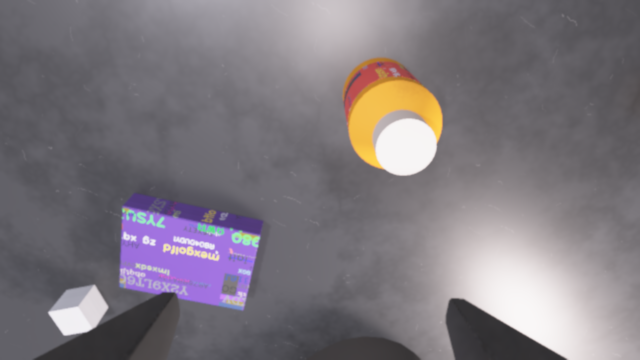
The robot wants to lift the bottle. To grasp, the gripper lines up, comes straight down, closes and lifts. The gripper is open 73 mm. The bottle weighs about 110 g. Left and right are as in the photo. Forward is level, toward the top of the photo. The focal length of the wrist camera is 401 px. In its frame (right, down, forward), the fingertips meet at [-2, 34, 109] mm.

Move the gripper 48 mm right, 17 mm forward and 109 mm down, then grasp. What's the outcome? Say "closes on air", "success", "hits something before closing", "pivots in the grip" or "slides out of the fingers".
success

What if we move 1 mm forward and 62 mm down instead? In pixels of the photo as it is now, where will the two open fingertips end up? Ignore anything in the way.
[226, 191] and [404, 196]

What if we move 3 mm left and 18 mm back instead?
[176, 350] and [426, 355]
